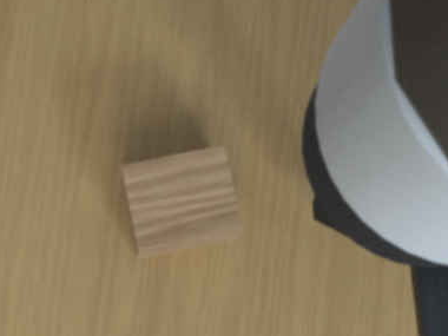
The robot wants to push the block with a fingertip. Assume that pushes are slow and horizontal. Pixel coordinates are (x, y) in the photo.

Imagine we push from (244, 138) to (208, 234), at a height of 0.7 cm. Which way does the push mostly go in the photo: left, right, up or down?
down

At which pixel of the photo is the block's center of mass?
(179, 203)

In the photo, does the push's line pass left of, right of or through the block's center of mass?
Right of it

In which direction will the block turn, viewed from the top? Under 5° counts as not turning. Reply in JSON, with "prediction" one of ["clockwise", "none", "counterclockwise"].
{"prediction": "clockwise"}
